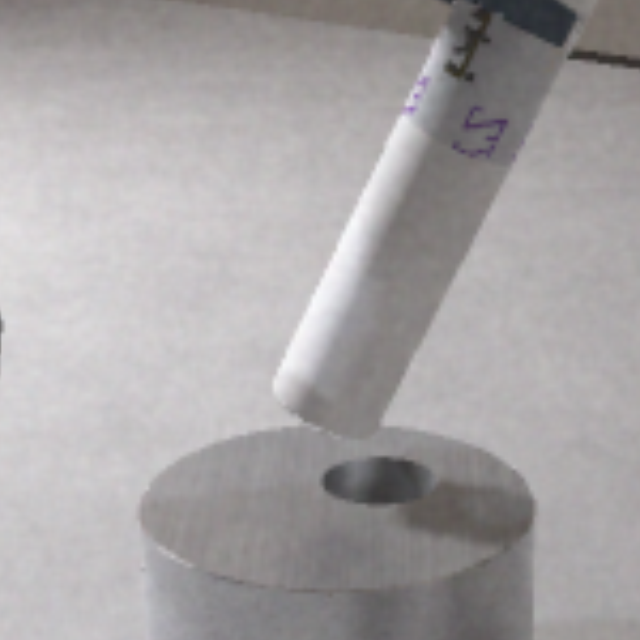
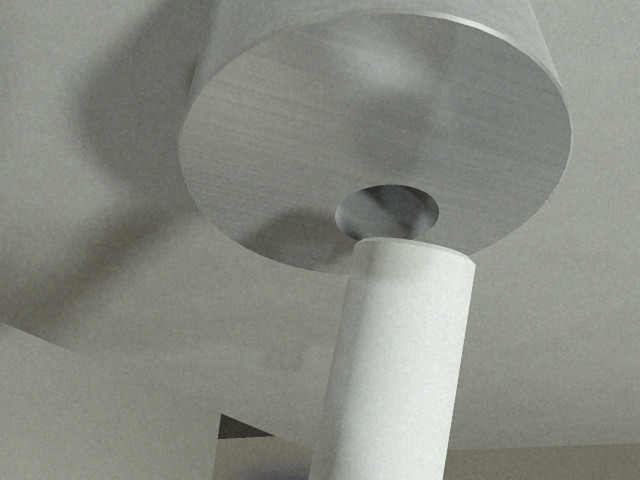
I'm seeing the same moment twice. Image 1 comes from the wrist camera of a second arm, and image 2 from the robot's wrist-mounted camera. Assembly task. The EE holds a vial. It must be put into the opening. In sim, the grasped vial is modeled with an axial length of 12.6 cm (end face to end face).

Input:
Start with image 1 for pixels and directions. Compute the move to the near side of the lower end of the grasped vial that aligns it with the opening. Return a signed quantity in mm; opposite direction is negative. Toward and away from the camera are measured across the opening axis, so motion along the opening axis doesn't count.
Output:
0.0
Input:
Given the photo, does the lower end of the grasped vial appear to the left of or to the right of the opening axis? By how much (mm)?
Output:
11.2 mm left
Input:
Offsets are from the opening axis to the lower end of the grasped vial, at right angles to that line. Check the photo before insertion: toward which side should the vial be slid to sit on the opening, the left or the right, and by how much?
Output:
The right, 11.2 mm
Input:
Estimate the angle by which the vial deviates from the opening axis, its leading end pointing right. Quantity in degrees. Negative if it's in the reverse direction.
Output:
-25
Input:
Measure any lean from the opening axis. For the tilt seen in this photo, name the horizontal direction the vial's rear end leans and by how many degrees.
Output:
Right, 25°
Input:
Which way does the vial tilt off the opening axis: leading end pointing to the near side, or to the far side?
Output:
Far side
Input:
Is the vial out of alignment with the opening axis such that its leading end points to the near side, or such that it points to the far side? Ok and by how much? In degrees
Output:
4° to the far side
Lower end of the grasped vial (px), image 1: [322, 409]
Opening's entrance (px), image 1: [379, 480]
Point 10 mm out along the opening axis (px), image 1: [378, 434]
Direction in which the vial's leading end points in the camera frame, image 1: [-0.40, 0.85, 0.34]
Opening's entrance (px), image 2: [386, 217]
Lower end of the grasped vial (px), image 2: [414, 251]
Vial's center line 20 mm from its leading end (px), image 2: [395, 355]
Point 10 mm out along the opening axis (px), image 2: [388, 254]
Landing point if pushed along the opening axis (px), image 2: [408, 188]
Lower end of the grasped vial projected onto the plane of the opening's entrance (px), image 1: [323, 480]
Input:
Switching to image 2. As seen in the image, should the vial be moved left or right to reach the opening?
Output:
Left
